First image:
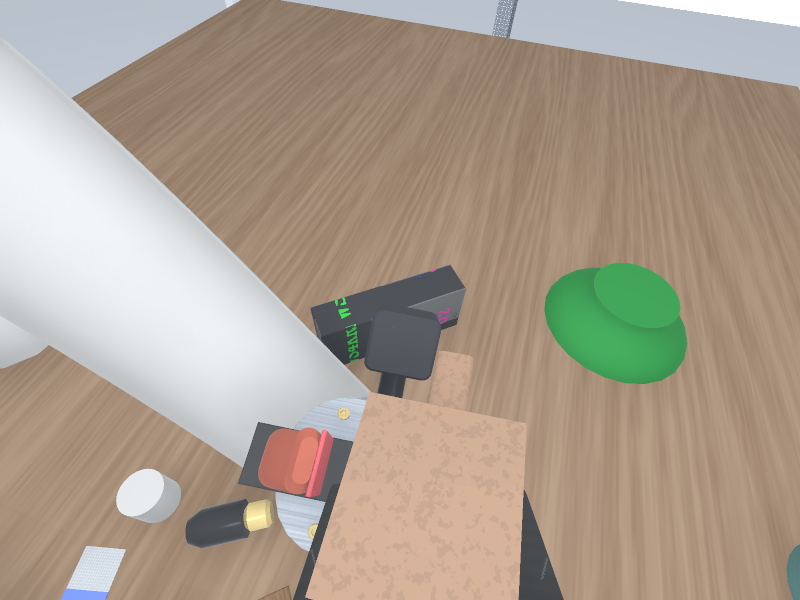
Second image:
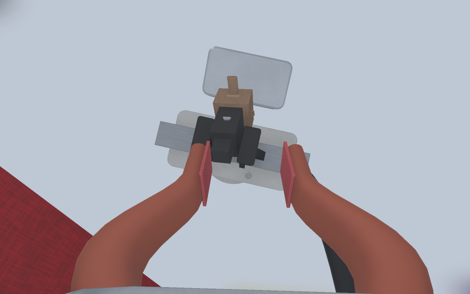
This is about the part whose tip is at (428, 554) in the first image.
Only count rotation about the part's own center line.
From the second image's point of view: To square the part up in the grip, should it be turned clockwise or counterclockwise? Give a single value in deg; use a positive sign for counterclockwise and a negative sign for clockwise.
-12
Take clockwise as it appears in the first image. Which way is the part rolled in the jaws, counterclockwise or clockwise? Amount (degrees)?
12° clockwise
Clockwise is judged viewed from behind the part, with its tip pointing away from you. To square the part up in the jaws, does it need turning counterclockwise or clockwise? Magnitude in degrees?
12° counterclockwise
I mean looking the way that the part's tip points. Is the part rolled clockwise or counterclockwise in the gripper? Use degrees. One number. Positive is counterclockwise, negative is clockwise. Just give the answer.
-12
